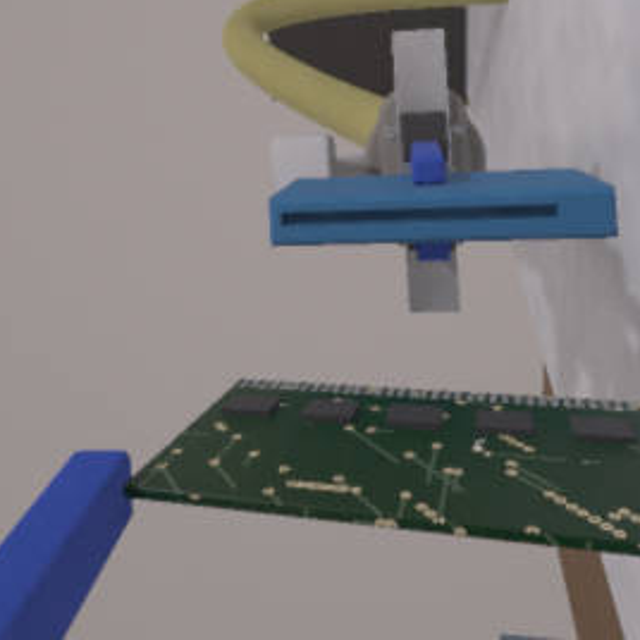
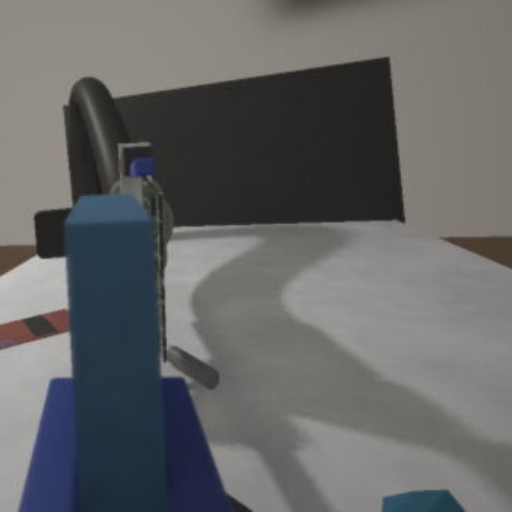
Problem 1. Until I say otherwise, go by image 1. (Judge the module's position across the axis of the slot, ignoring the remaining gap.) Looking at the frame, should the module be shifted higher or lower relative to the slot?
Higher

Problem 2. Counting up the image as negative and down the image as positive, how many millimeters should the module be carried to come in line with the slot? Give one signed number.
-21.5 mm

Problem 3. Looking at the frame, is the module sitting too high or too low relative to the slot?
Too low

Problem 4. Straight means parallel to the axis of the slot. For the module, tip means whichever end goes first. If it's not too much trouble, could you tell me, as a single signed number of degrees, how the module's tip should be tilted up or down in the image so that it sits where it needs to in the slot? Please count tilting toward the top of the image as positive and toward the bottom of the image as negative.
+3°

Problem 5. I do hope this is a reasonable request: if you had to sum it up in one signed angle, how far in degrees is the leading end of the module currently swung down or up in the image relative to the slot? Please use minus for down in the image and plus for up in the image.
-3°

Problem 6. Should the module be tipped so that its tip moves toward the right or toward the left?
Its tip should move toward the left.

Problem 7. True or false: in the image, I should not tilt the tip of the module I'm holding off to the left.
False

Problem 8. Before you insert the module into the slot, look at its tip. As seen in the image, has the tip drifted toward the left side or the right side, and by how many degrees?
The right side, 8 degrees

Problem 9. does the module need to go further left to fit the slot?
yes

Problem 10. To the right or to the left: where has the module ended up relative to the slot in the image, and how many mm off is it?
To the right, 1.7 mm
